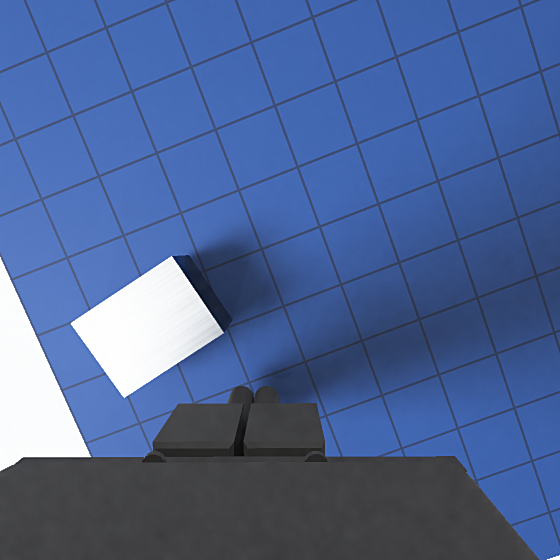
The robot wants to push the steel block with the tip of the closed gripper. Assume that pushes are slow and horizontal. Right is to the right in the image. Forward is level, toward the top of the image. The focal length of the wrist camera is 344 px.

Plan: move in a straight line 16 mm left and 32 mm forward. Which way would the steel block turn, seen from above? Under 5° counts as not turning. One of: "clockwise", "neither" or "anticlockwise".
anticlockwise
